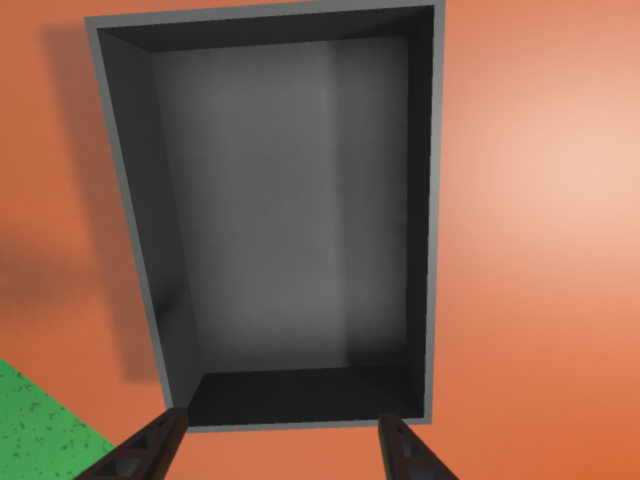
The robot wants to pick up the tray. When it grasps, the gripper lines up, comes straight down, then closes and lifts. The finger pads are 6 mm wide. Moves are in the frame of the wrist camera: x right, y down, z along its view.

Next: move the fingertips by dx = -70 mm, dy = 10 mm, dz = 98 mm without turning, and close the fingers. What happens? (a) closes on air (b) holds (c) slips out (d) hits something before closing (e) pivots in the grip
b
